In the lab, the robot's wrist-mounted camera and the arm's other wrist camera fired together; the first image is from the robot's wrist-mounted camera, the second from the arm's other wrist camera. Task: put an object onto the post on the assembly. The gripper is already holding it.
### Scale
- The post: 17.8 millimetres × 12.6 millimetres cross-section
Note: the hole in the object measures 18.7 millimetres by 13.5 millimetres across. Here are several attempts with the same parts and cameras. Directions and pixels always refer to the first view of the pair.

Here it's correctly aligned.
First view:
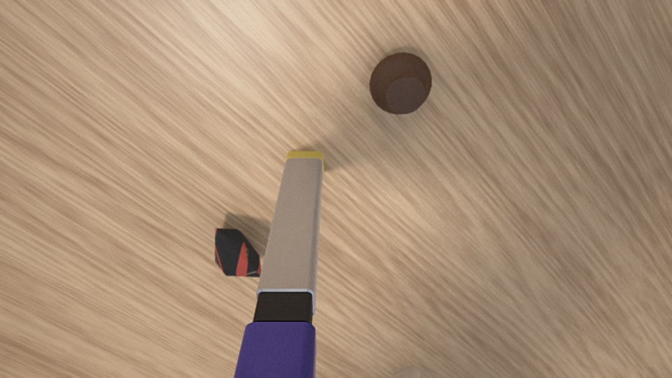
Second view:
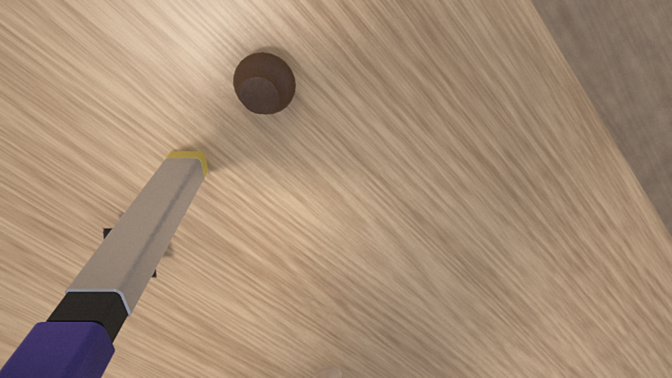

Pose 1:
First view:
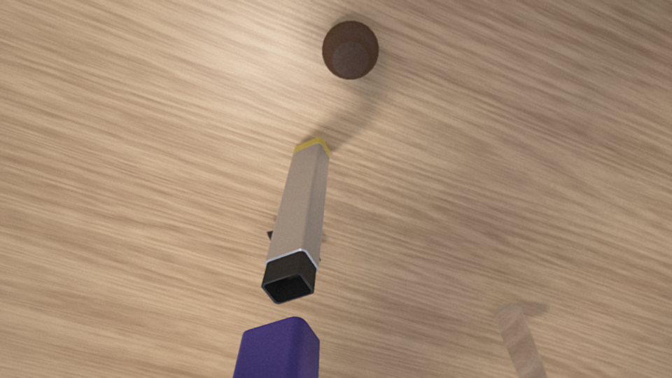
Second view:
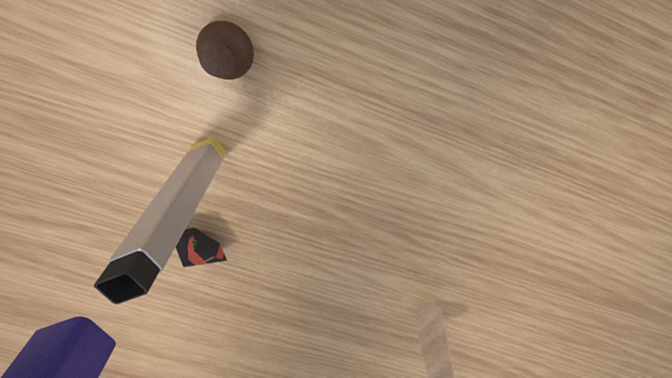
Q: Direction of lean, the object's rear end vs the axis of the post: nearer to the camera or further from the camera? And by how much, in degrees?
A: Nearer, 1°

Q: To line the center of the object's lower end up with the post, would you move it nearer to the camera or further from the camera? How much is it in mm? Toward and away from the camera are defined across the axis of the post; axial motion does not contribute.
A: Further, 9.2 mm
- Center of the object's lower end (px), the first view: (281, 338)
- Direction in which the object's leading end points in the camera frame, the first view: [0.00, -0.54, 0.84]

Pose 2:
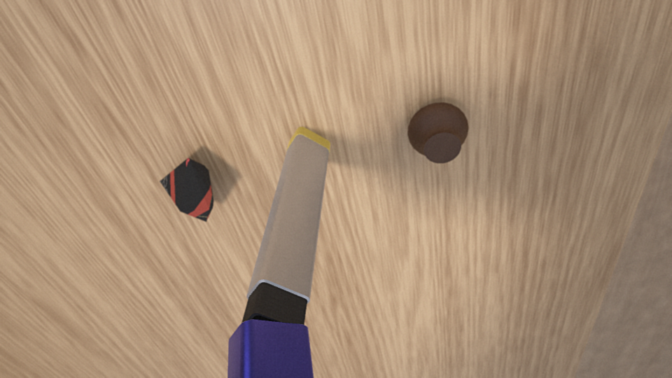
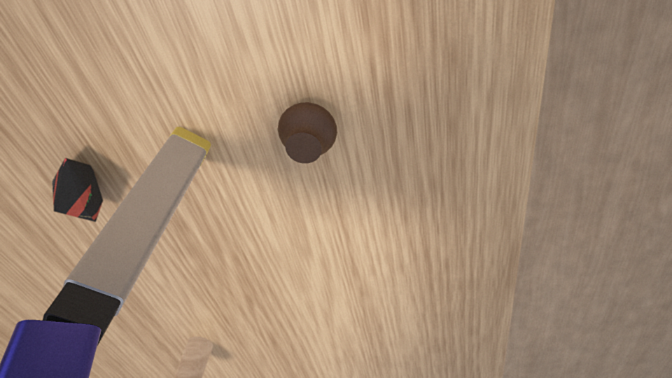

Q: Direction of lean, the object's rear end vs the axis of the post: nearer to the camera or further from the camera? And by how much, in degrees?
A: Further, 4°

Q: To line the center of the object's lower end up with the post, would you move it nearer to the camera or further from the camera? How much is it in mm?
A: Further, 4.6 mm
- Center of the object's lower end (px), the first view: (268, 333)
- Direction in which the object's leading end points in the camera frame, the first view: [-0.16, -0.71, 0.68]

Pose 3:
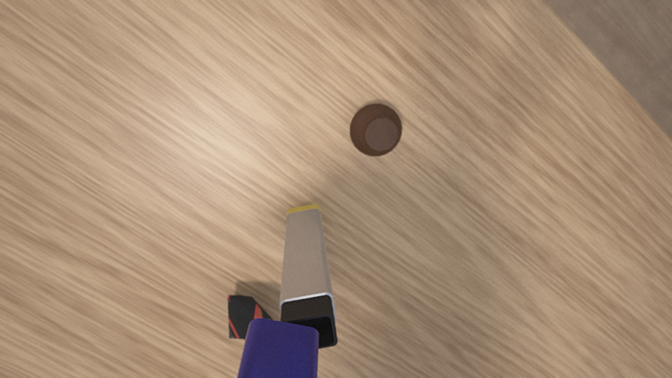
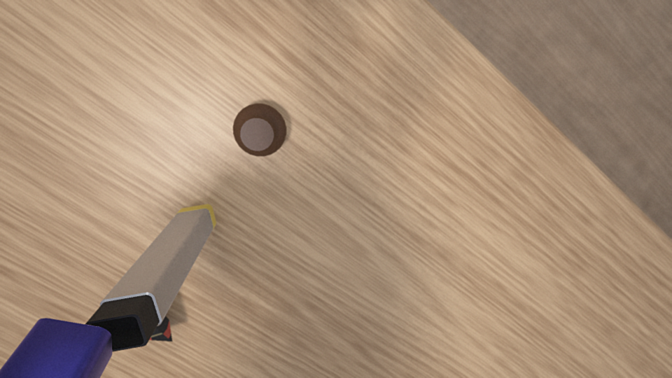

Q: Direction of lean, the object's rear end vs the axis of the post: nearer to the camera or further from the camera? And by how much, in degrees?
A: Further, 17°

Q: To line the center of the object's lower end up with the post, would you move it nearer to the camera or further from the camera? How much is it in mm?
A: Further, 3.5 mm
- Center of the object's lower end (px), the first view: (281, 338)
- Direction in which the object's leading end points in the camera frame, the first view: [0.00, -0.54, 0.84]

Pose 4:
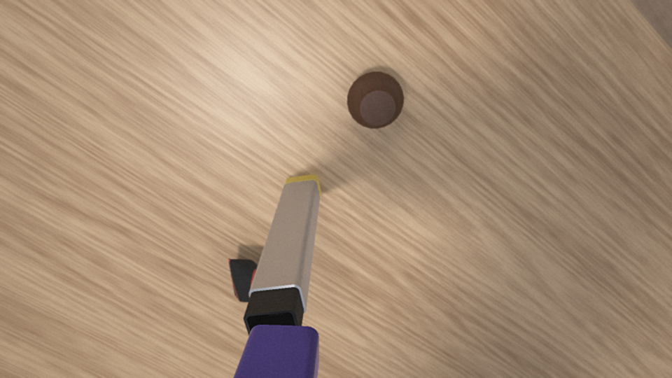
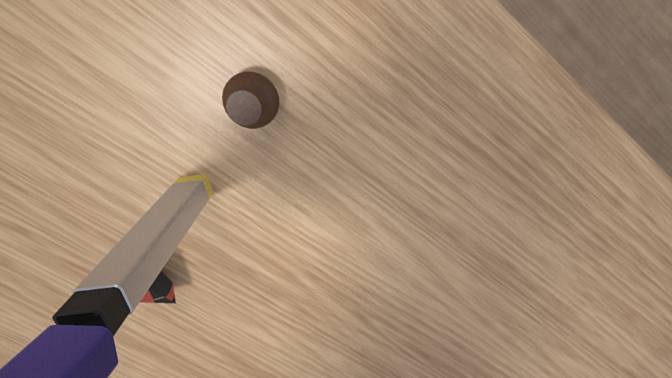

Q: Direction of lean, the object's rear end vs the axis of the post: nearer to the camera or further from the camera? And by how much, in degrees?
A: Nearer, 7°

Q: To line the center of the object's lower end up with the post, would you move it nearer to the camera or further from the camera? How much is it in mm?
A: Further, 2.0 mm
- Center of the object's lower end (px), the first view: (285, 346)
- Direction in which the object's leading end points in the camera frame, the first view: [0.04, -0.31, 0.95]
